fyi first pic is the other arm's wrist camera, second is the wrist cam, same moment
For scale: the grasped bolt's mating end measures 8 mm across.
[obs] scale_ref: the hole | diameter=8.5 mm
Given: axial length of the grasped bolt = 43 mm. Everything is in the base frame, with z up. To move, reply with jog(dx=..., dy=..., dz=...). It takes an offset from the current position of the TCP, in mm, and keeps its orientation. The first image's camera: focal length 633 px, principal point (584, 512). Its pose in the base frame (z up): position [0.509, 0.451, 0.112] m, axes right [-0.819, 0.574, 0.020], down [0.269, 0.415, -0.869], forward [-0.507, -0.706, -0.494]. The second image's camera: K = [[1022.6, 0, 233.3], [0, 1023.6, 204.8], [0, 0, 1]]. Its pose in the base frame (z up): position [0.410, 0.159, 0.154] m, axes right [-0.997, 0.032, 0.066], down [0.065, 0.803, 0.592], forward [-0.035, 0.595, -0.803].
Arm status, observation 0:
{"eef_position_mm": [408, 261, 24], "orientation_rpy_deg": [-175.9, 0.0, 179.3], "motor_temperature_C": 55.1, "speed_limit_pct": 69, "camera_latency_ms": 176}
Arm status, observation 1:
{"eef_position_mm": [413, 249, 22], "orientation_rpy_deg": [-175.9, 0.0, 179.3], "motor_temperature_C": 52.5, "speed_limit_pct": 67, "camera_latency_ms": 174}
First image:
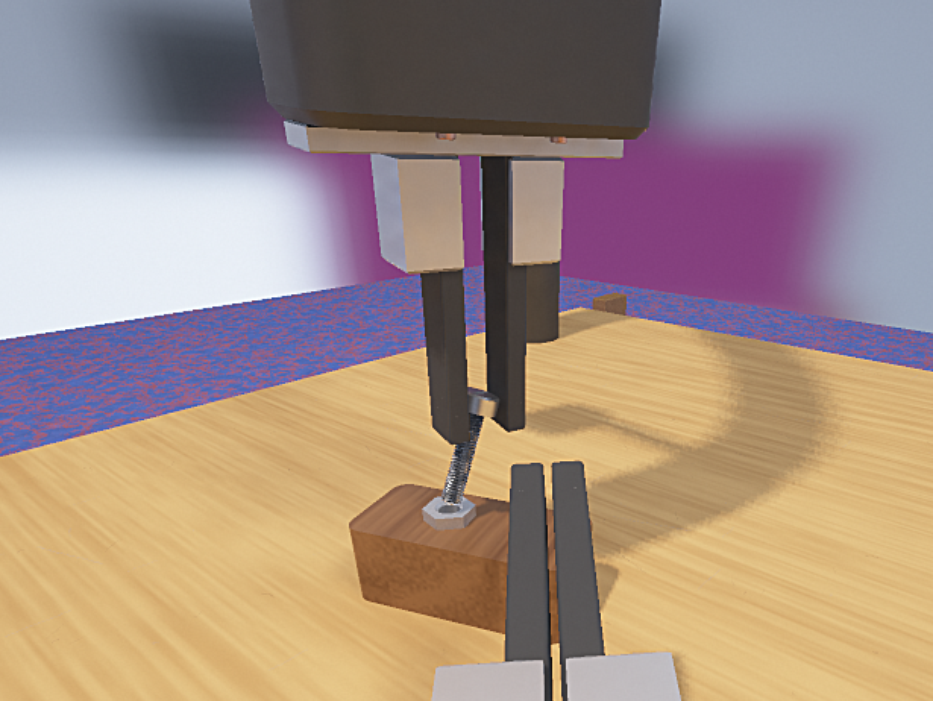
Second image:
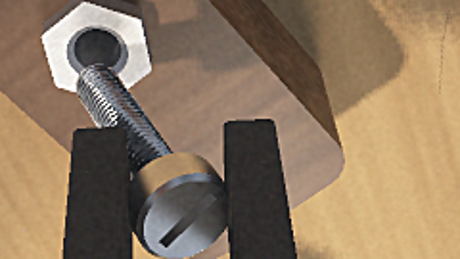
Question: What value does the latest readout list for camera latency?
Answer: 174 ms
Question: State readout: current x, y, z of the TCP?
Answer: [413, 249, 22]
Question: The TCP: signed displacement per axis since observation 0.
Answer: [5, -12, -2]
